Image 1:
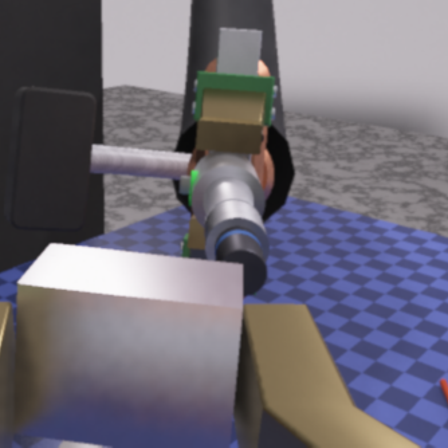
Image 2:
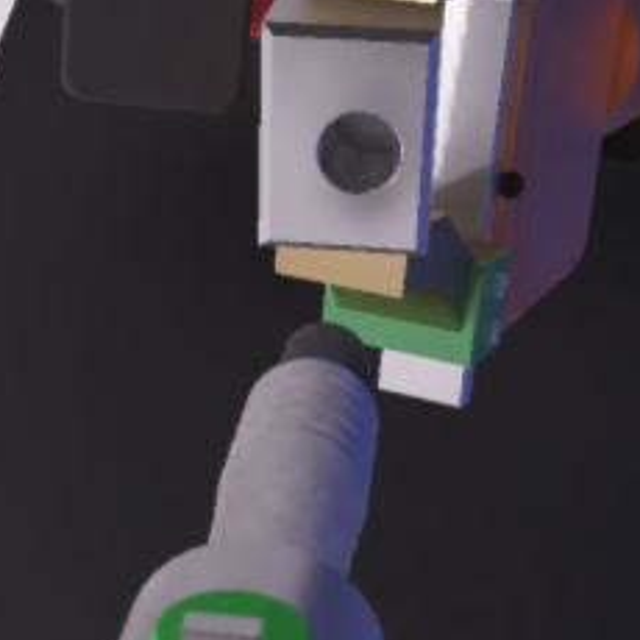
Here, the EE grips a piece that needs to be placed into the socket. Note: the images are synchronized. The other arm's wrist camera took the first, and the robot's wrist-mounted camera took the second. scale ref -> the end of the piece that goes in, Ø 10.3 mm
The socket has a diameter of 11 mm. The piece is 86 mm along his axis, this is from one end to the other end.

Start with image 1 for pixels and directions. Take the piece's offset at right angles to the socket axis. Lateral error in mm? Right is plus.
15.7 mm
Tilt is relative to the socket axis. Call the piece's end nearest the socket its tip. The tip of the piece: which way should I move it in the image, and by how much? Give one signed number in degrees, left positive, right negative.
4°
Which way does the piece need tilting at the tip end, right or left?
Left
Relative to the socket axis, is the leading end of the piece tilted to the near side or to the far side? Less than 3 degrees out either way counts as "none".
none
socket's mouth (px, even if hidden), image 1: (146, 328)
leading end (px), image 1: (242, 273)
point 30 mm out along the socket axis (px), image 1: (165, 266)
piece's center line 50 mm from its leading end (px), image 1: (229, 210)
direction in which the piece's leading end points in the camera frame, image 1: [-0.07, 0.15, -0.99]
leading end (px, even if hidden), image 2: (326, 360)
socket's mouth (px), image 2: (359, 153)
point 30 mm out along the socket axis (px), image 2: (335, 239)
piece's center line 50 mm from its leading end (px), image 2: (270, 589)
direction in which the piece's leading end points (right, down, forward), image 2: [0.13, -0.37, 0.92]
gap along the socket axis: 29.2 mm
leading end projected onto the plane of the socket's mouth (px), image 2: (349, 263)
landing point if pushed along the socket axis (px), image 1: (242, 336)
